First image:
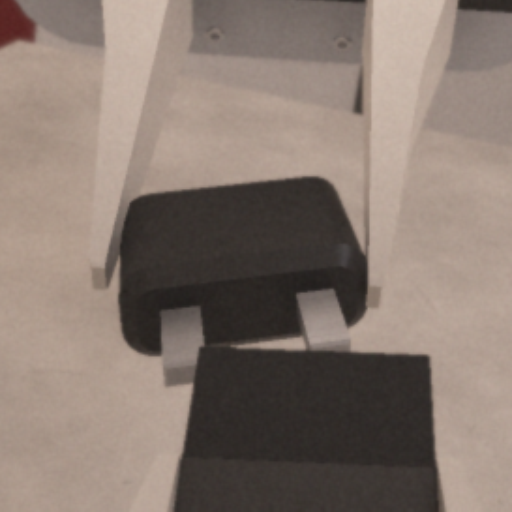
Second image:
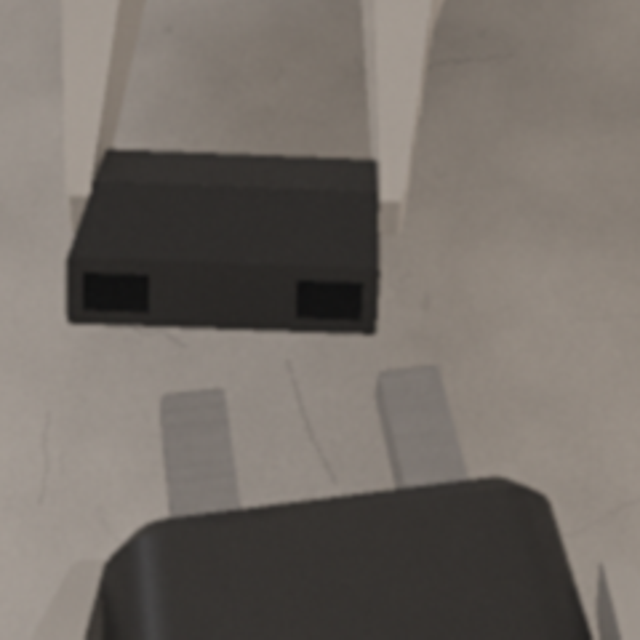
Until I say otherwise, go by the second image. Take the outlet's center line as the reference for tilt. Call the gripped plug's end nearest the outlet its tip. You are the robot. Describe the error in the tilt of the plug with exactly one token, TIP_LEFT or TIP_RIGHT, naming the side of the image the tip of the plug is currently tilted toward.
TIP_LEFT

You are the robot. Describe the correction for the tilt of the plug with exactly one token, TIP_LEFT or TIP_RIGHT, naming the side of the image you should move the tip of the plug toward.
TIP_RIGHT

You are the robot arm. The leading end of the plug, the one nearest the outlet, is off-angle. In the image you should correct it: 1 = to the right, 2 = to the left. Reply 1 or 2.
1

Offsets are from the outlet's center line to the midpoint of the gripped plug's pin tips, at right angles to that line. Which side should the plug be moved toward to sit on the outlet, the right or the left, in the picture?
left

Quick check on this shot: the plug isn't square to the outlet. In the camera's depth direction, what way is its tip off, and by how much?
Toward the camera, 20°

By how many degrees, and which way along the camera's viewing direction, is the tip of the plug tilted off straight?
20° toward the camera

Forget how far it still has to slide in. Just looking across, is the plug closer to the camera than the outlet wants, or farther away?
farther away

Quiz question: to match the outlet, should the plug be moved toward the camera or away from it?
Toward it

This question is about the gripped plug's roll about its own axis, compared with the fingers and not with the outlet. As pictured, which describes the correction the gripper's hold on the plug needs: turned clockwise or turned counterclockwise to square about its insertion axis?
It needs to be turned counterclockwise.

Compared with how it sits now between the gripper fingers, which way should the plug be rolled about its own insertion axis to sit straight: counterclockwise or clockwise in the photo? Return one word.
counterclockwise

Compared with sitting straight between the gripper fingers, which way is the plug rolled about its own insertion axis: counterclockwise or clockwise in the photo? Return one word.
clockwise
